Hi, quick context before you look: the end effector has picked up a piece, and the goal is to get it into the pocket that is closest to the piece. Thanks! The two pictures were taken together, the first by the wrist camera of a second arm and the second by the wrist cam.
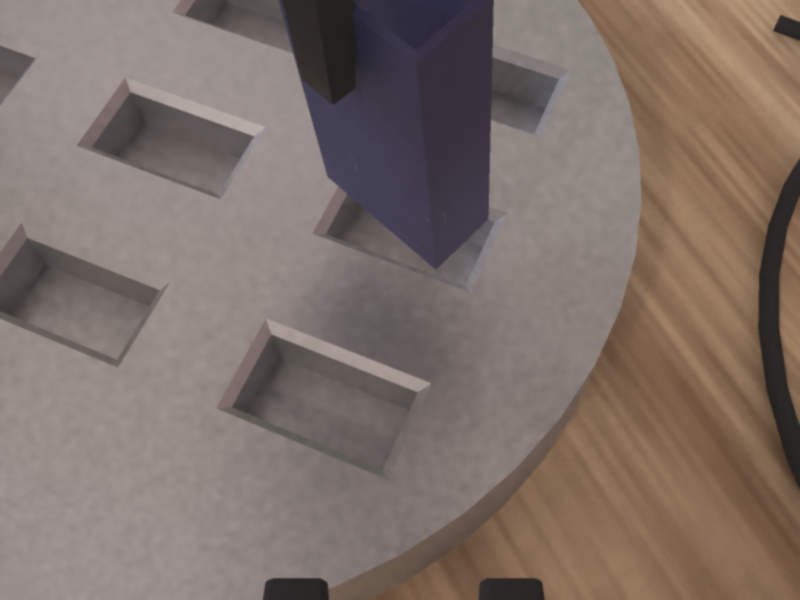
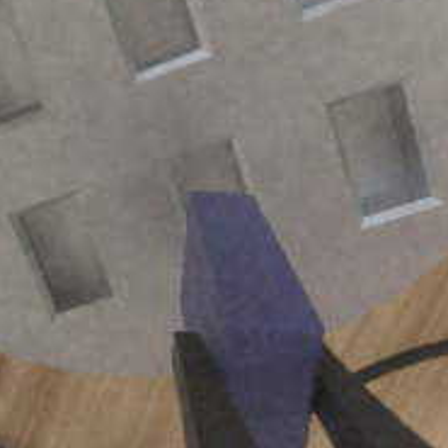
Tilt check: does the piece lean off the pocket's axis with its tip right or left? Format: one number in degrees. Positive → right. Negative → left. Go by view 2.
6.4
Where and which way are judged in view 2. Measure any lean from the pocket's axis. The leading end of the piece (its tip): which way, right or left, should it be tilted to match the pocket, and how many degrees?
Left, 6.4°
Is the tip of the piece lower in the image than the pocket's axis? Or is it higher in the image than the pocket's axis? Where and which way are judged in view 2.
Lower
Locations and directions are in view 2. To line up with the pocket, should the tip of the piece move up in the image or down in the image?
Up
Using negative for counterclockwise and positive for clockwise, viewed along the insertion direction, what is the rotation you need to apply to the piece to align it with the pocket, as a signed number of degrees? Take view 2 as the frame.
-21.8°
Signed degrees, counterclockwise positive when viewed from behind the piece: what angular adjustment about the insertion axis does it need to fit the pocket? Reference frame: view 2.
+21.8
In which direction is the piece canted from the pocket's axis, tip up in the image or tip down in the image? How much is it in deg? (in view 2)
Up, 0.5°
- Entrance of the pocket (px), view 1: (410, 223)
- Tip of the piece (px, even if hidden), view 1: (407, 200)
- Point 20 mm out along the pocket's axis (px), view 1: (411, 168)
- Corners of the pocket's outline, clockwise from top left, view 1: (358, 168), (495, 216), (466, 281), (324, 229)
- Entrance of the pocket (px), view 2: (219, 208)
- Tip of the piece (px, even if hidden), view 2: (214, 248)
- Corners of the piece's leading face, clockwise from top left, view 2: (193, 193), (247, 196), (236, 301), (183, 297)
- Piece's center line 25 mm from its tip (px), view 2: (229, 294)
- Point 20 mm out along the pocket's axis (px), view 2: (239, 237)
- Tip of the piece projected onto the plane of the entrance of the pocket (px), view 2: (198, 221)
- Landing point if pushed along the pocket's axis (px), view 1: (406, 248)
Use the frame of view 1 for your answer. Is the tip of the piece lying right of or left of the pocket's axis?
Left
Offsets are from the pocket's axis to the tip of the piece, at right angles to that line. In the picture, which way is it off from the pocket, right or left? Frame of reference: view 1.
left
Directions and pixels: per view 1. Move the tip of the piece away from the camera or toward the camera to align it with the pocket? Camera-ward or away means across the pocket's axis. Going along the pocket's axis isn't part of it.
Away
